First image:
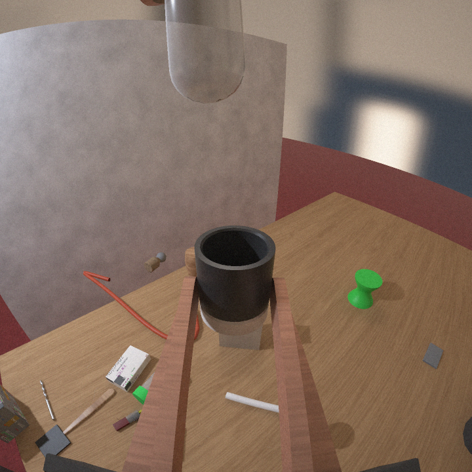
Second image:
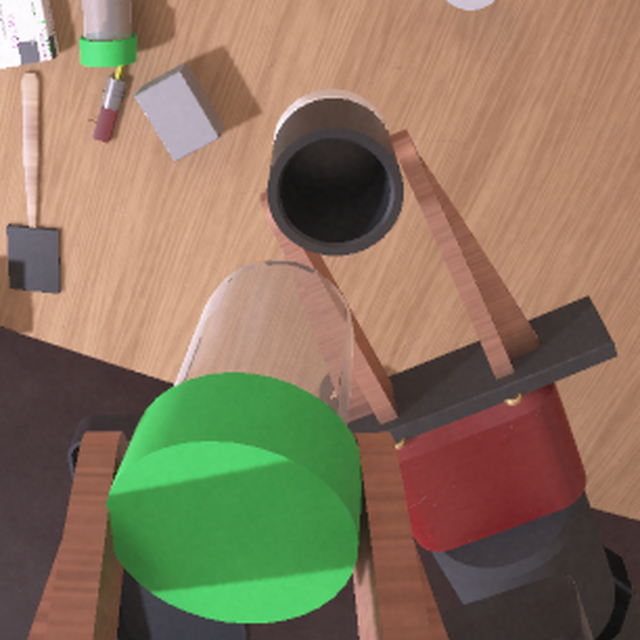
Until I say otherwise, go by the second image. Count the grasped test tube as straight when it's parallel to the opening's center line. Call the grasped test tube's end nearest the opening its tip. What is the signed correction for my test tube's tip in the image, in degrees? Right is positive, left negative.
-4.5°
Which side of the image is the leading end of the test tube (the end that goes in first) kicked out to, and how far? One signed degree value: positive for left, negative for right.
-4.5°
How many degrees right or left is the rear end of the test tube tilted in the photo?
4.5° left.
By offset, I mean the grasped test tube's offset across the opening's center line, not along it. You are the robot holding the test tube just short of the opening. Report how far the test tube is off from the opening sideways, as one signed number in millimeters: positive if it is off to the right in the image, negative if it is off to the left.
-9 mm
